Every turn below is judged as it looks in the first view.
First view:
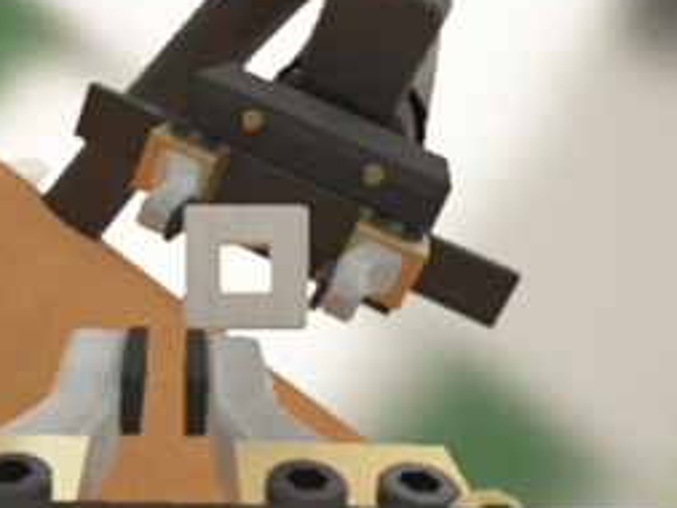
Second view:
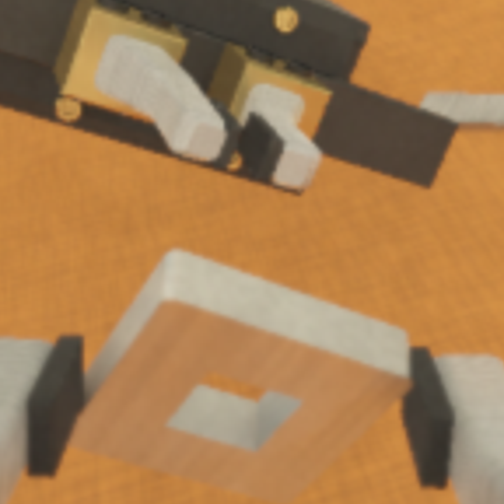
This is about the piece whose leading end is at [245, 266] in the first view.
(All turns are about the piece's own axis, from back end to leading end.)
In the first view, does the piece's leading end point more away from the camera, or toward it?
Toward
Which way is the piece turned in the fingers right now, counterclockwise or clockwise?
Counterclockwise
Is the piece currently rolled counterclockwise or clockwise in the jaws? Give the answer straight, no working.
Counterclockwise
